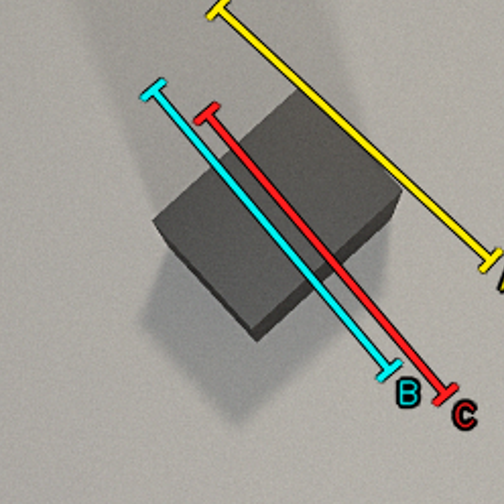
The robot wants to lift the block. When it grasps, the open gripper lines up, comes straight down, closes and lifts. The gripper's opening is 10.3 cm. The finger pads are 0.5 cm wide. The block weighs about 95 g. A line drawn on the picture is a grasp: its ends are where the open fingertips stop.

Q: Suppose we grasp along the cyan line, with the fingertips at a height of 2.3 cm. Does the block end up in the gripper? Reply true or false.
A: true
